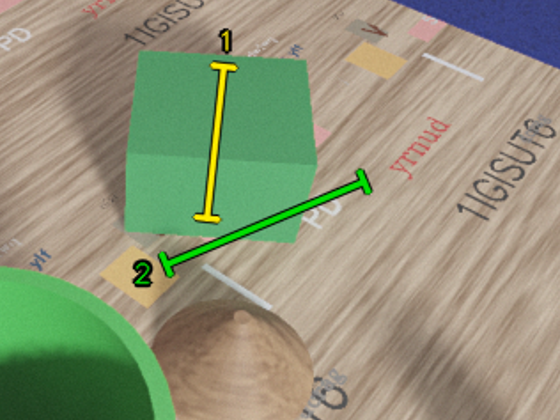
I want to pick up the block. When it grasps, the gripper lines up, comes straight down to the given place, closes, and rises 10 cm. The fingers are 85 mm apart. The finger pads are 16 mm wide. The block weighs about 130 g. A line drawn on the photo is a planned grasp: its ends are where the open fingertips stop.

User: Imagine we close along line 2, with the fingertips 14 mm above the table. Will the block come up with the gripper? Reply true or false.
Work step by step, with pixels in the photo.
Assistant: Open fingertips: (166, 264) and (364, 181)
Way in: clear.
The fingers overlap it by 25 mm from their tips.
They meet a corner or a slope.
That's too steep for friction to hold.
Answer: false
